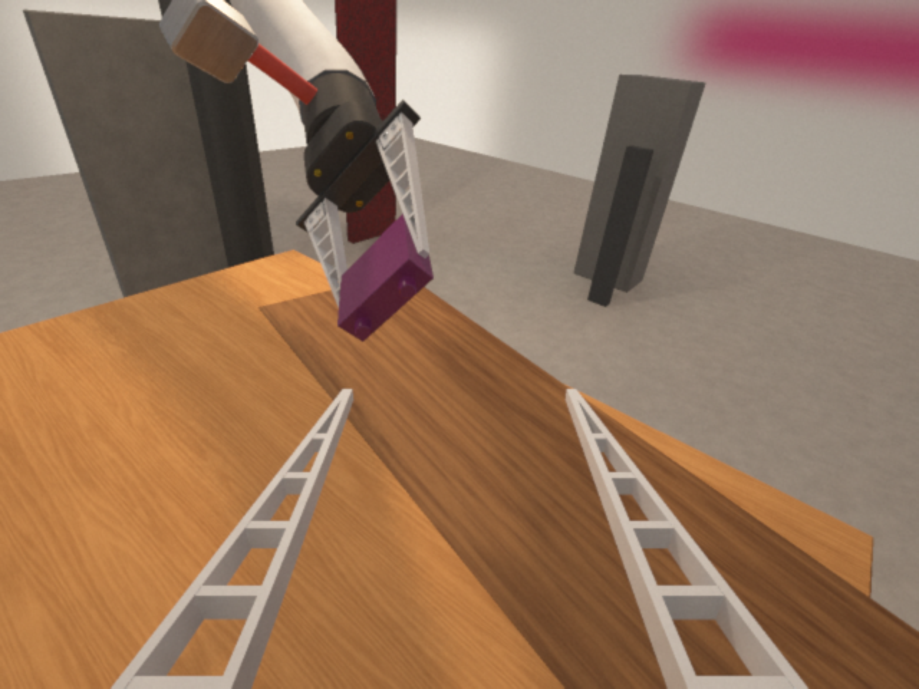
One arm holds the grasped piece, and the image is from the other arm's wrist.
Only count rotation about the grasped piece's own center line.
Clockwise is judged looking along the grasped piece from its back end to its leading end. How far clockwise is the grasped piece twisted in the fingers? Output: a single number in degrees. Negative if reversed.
0
